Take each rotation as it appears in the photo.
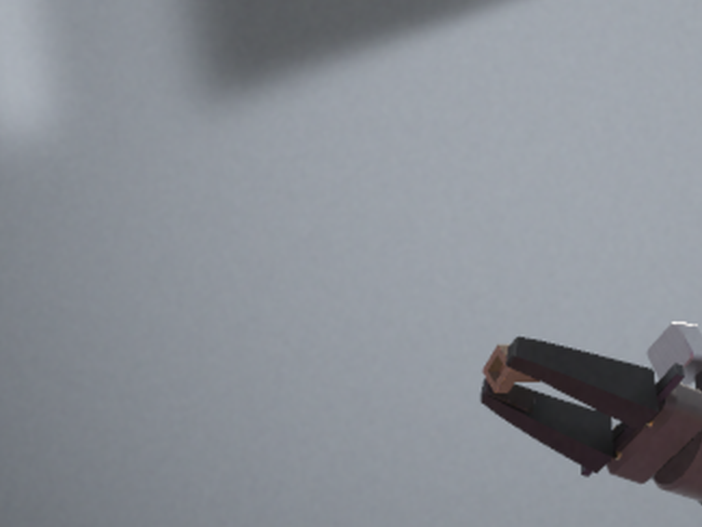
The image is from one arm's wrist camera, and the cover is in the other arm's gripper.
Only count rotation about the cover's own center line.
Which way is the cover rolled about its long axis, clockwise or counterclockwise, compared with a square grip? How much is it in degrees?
Counterclockwise, 6 degrees
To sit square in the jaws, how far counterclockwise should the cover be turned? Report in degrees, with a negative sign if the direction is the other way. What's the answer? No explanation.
-6
